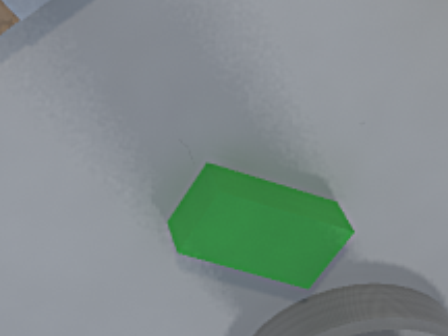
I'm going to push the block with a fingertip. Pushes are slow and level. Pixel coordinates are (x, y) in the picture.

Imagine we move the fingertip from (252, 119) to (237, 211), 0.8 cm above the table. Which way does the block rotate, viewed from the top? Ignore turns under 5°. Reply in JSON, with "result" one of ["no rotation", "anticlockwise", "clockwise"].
{"result": "anticlockwise"}
